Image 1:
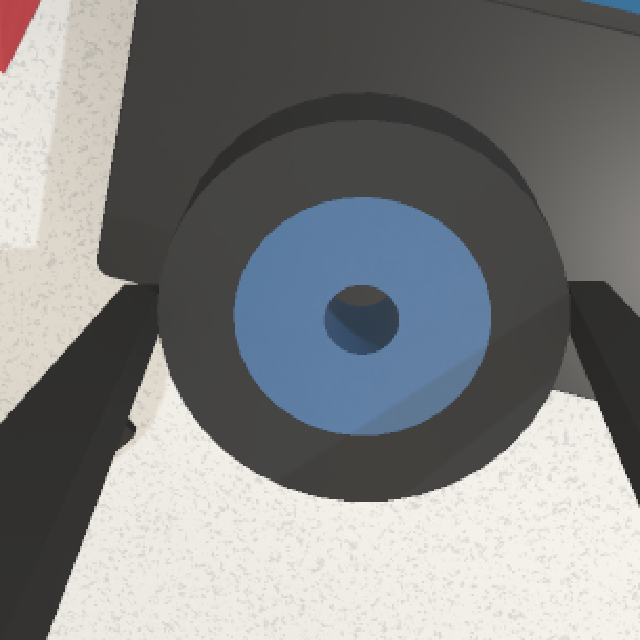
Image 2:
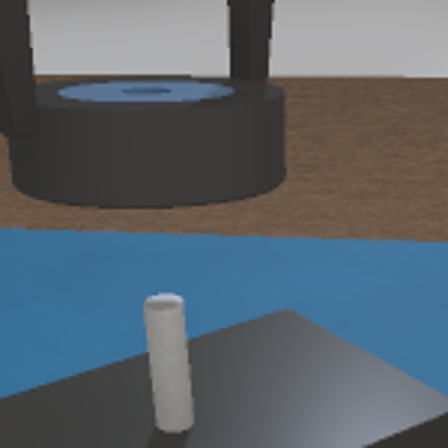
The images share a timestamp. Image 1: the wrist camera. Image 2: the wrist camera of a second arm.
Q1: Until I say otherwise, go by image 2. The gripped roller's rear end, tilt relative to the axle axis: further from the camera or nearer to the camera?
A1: Further
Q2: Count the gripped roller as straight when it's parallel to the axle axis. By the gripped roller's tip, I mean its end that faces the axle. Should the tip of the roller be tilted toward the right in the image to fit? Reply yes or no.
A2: yes
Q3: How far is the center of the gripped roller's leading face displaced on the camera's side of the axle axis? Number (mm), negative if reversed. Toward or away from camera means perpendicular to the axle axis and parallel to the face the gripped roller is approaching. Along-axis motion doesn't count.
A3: -3.6
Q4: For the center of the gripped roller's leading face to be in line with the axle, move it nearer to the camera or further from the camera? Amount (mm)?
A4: Nearer, 3.6 mm
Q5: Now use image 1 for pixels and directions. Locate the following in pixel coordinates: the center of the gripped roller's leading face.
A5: (361, 275)
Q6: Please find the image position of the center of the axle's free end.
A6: (361, 229)
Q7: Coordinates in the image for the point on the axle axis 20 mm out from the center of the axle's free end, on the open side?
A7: (348, 275)
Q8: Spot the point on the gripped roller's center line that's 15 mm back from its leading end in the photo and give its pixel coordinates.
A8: (361, 312)
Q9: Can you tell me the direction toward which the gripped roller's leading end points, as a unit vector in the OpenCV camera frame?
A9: [0.06, -0.29, 0.95]
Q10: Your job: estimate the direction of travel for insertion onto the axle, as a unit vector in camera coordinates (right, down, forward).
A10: [0.16, -0.33, 0.93]
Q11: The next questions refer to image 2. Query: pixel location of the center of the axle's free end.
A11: (163, 302)
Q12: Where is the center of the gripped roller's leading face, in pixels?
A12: (151, 180)
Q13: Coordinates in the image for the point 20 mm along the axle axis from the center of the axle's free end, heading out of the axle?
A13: (153, 212)
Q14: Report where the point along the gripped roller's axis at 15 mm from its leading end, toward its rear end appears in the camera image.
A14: (147, 105)
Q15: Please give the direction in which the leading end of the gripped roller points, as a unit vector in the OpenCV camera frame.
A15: [0.00, 0.90, 0.43]
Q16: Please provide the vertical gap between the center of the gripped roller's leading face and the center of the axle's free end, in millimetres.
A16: 25.8 mm
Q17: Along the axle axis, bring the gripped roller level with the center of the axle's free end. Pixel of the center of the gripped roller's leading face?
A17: (163, 295)
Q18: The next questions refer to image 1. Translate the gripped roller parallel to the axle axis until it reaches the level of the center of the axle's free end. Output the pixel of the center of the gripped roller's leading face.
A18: (375, 215)
